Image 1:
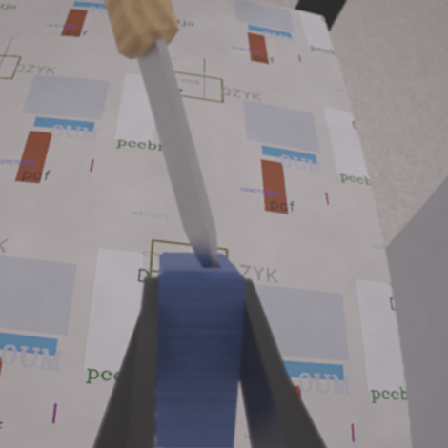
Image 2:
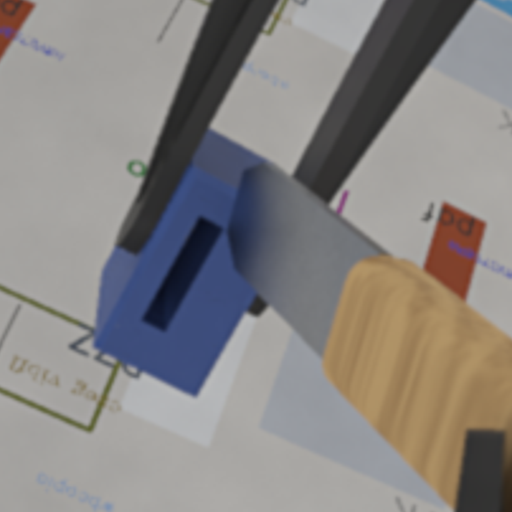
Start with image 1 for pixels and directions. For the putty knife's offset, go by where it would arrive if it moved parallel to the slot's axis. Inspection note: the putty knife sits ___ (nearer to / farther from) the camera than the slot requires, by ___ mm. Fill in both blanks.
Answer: Nearer to, 15.5 mm

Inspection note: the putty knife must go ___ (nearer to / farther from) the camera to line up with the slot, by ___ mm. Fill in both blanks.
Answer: Farther from, 15.5 mm

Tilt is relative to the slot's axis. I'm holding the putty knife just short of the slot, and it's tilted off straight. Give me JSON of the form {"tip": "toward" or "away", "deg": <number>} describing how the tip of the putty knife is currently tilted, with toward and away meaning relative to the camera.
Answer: {"tip": "away", "deg": 6}

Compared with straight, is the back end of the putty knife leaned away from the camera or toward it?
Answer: Toward the camera

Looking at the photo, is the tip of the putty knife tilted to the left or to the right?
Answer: To the right.

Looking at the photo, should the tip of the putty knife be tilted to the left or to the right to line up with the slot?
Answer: To the left.
